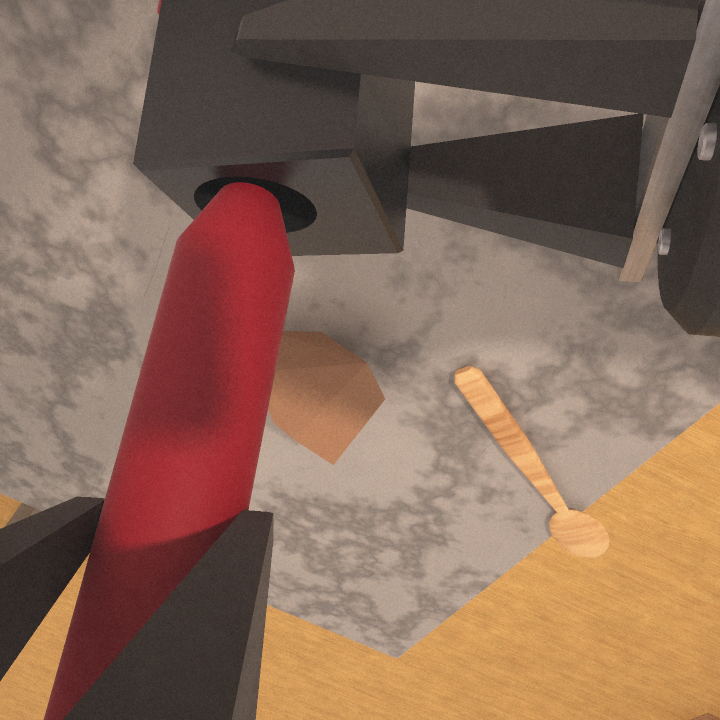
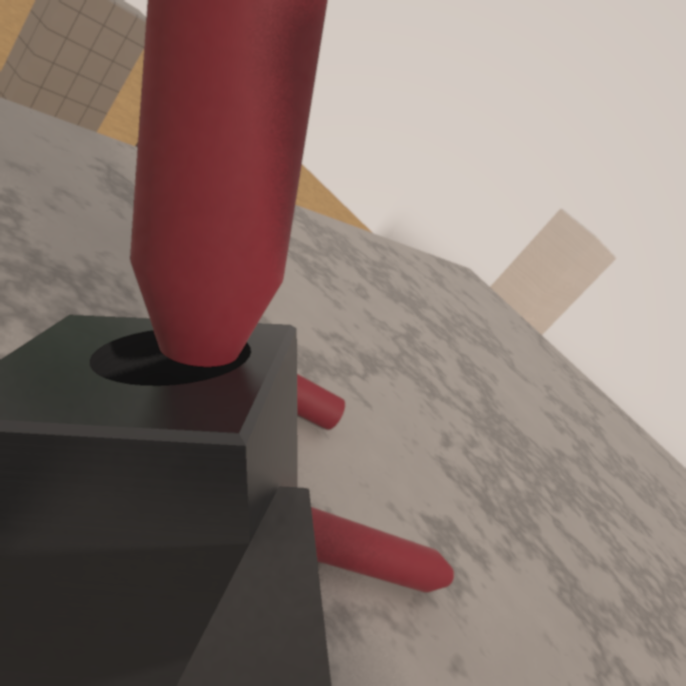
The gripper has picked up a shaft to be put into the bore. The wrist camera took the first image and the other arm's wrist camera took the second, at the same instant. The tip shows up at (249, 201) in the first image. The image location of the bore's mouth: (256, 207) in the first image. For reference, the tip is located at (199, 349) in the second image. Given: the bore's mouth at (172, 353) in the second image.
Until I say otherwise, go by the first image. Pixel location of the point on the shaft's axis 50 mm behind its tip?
(186, 471)
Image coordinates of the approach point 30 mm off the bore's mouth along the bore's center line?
(236, 362)
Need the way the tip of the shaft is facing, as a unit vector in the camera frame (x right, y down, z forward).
[0.13, -0.92, 0.38]
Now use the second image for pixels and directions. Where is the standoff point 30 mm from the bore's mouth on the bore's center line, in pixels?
(155, 139)
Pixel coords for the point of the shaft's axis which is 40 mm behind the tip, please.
(233, 52)
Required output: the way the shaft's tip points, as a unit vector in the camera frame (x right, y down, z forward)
[-0.19, 0.92, 0.35]
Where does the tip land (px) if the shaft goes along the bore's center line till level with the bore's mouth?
(199, 356)
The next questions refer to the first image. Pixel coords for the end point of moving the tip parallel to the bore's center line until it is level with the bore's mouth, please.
(250, 196)
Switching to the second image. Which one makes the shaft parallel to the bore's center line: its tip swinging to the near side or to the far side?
near side
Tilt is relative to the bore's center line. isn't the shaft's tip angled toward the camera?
no
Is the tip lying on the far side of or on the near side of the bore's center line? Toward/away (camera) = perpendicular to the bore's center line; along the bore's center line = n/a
near side
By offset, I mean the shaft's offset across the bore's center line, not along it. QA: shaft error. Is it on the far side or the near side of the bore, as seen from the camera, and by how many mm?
Near side, 2.1 mm
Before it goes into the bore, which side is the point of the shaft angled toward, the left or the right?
It's angled toward the left.
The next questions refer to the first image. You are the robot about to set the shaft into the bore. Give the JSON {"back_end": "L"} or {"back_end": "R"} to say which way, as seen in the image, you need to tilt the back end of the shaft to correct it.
{"back_end": "R"}
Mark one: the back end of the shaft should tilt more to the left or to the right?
right
